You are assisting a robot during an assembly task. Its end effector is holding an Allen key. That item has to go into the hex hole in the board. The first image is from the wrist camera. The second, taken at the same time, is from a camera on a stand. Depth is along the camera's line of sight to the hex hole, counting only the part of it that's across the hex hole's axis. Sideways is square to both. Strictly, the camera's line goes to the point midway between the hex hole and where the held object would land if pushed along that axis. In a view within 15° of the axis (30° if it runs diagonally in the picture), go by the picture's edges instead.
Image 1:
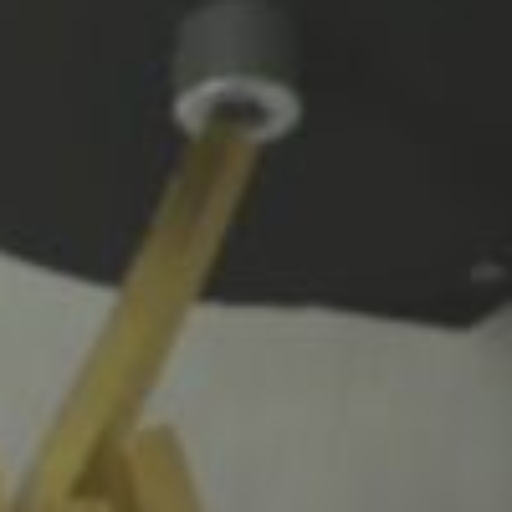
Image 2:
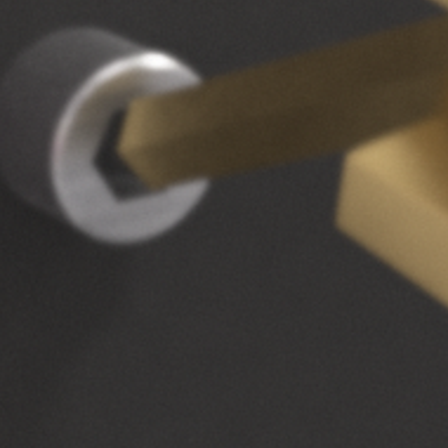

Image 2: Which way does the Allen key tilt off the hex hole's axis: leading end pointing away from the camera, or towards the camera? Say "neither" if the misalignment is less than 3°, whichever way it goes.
Away

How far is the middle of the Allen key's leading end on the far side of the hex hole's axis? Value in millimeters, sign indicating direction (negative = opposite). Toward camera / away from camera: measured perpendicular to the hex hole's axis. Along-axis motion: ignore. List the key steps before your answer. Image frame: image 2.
Image 2: leading end at (162, 141), hex hole at (140, 152)
Image 1: leading end at (227, 137), hex hole at (238, 115)
Let g be the gap along the axis, d the offset away from image 2's camera, and s the offset downward in image 2
s ≈ -1.2 mm
In image 2 it looks 1.0 mm out along the axis: 0.56 g + 0.83 d = 1.0
In image 1 it looks 2.0 mm out along the axis: 0.87 g - 0.26 d + 0.41 s = 2.0
Solving: g = 2.7 mm, d = -0.6 mm
=> -0.6

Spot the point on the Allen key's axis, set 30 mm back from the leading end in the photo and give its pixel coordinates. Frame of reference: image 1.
(101, 408)

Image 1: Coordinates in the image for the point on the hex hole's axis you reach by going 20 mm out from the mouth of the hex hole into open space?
(233, 311)

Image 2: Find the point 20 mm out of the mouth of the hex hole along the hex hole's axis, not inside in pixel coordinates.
(308, 233)

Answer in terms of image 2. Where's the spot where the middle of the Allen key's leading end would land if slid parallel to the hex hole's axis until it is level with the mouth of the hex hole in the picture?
(141, 131)

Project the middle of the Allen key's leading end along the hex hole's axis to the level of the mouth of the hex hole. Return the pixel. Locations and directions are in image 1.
(227, 112)
